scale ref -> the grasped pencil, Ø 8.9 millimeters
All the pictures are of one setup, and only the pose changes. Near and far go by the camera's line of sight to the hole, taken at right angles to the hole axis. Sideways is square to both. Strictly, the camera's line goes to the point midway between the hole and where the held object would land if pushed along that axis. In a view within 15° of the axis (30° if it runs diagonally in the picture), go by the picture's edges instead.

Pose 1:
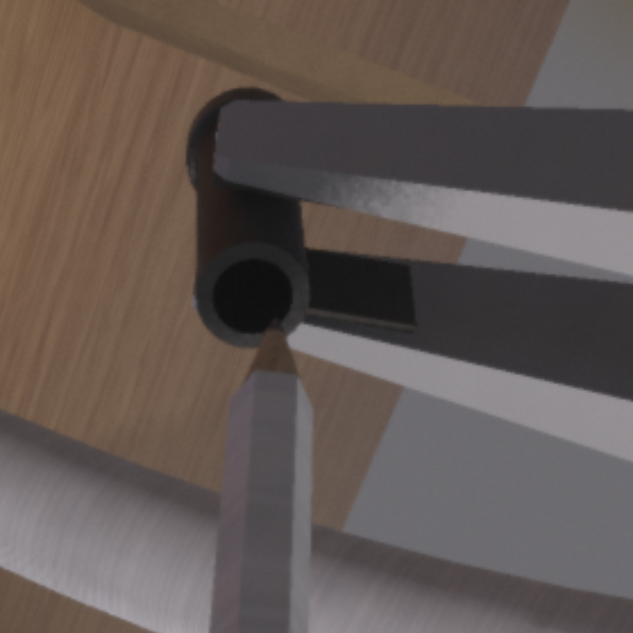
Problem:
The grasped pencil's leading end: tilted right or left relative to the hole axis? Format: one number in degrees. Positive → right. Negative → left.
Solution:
4
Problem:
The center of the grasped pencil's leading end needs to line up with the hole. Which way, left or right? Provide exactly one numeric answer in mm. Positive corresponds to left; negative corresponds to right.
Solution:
3
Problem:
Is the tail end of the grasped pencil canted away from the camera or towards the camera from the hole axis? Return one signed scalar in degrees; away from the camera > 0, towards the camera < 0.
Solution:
-1
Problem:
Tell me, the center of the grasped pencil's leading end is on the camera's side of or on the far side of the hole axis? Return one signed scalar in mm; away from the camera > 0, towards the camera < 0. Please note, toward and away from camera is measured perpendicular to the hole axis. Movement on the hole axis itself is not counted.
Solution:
-3
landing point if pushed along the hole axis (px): (272, 273)

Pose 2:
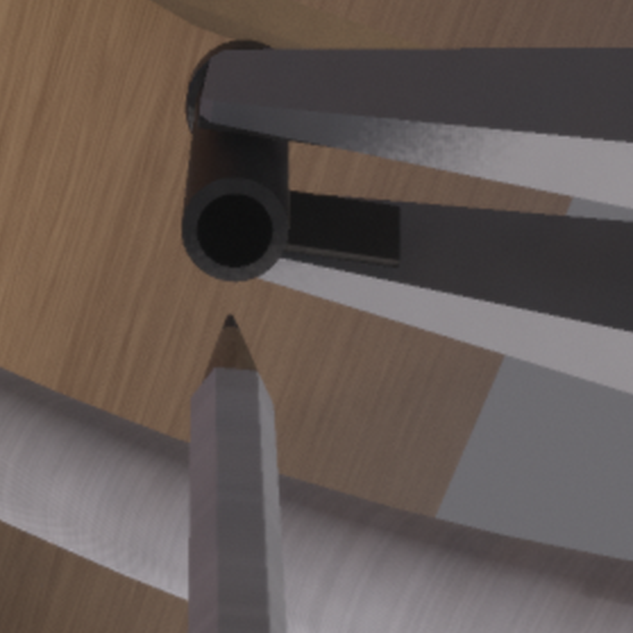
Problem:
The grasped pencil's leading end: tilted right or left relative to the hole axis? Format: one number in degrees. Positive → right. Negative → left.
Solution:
-3
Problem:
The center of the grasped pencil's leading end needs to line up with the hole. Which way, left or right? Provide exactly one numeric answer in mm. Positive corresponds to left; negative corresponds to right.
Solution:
0
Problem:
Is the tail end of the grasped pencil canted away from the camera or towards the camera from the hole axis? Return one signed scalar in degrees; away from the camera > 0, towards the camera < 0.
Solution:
0
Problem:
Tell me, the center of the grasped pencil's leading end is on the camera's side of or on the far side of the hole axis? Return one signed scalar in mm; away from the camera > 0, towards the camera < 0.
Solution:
-3
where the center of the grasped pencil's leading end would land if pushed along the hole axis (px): (236, 210)

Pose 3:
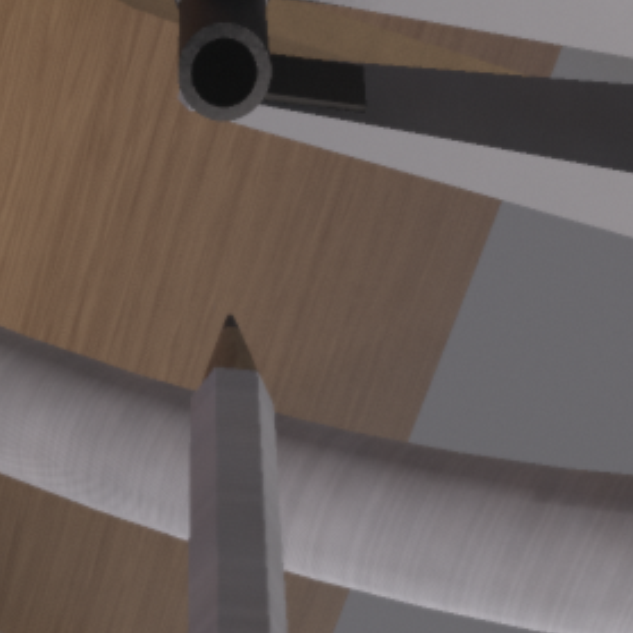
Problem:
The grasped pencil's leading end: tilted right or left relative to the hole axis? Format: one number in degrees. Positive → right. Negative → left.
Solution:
0
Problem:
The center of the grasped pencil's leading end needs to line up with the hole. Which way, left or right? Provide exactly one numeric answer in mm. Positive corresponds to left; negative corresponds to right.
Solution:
0
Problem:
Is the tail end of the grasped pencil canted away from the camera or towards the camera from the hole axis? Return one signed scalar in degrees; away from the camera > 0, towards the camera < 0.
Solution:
0
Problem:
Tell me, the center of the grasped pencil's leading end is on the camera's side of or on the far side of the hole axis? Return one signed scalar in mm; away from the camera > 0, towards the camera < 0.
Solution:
0
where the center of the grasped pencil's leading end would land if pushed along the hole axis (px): (224, 73)

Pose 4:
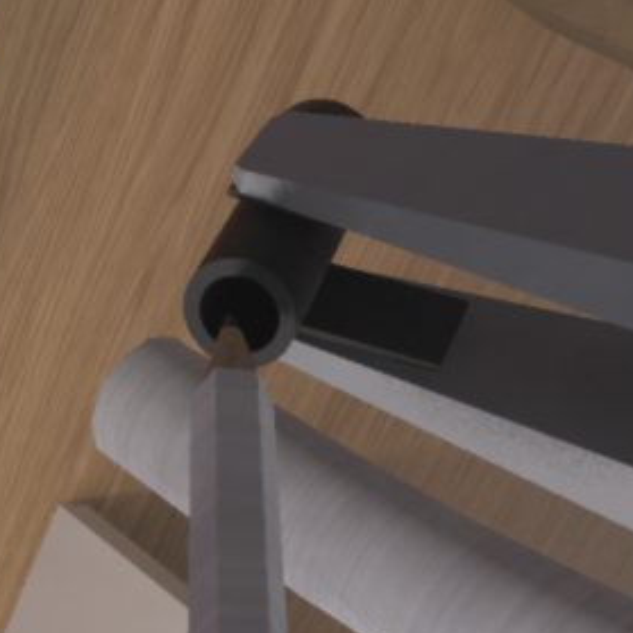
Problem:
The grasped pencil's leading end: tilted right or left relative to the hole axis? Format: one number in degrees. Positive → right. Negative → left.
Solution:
-15
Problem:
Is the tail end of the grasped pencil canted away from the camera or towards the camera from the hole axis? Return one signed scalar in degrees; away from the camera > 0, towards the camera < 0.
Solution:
-8
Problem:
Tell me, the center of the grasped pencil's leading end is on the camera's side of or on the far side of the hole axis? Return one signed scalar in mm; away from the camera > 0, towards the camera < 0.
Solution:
-2
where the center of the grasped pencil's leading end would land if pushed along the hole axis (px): (239, 301)

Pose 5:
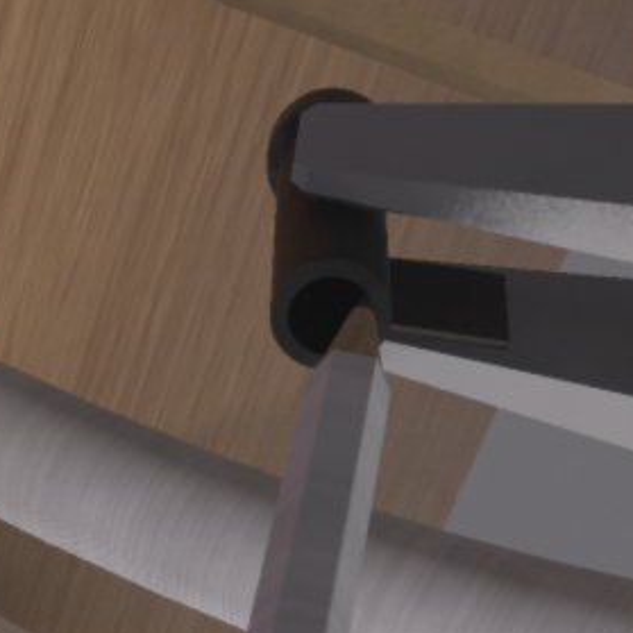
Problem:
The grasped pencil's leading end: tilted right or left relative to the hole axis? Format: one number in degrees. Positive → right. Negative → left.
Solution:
7
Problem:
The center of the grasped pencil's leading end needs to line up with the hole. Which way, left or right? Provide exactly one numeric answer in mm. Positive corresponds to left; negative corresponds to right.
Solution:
4
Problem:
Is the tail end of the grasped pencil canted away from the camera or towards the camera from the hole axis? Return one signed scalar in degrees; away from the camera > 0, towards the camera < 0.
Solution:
1
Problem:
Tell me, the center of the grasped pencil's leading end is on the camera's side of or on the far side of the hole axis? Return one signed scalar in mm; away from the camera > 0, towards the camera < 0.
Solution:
-2
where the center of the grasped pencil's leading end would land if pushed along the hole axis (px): (366, 295)
